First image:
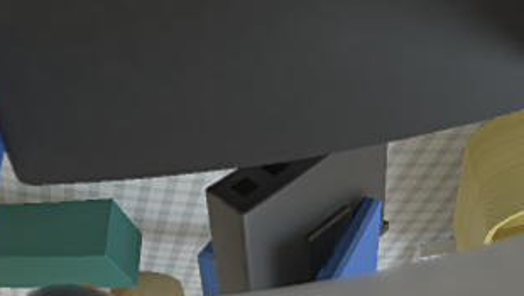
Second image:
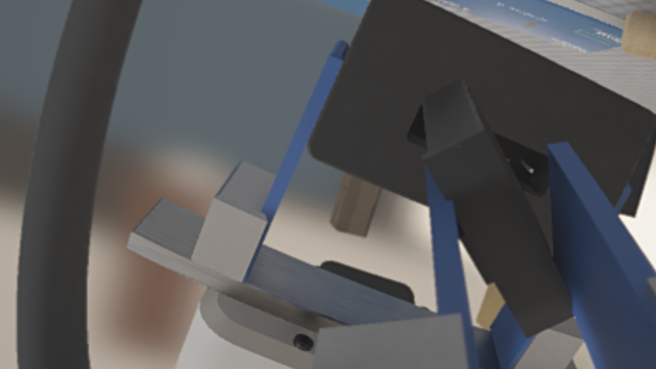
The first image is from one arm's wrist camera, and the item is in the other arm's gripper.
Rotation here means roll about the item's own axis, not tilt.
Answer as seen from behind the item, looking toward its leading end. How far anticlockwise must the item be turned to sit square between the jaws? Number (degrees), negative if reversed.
-20.0
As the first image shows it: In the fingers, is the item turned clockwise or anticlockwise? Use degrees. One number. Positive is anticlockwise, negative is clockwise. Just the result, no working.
-20.0
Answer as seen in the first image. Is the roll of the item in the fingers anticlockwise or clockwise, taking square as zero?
Clockwise
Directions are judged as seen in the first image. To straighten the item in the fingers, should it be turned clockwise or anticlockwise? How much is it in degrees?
Anticlockwise, 20.0 deg
